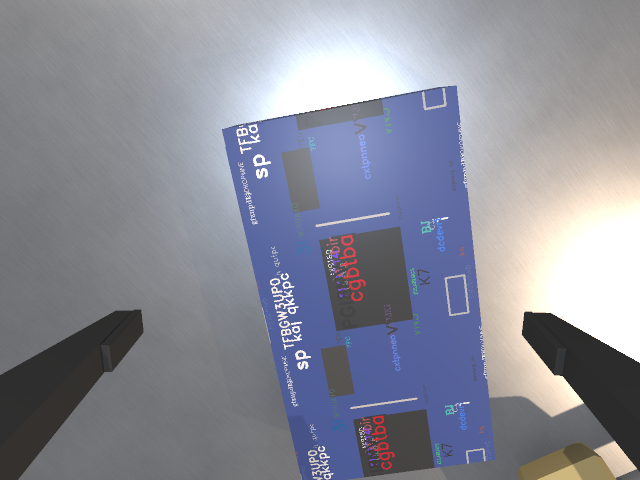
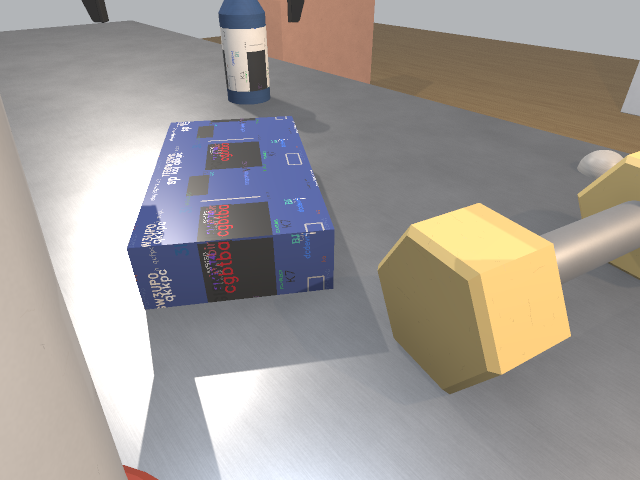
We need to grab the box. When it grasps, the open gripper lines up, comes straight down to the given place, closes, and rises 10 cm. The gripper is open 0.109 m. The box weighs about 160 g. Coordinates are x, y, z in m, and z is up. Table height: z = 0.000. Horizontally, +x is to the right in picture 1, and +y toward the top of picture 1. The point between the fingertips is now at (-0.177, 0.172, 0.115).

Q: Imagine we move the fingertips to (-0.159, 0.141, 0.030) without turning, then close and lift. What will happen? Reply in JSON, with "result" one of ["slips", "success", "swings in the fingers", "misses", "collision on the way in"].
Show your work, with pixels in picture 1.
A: Open fingertips: (252, 303) and (487, 304)
Their height above the table: 0.030 m
Way in: clear.
The fingers overlap it by 0.007 m from their tips.
Width at the pads: 0.098 m
Once gripped, the pads press on it about 10° from head-on.
Weight: about 160 g
Center of mass: (367, 293), 0.002 m horizontally from the middle of where it's gripped
The pads can hold that.
Answer: {"result": "success"}
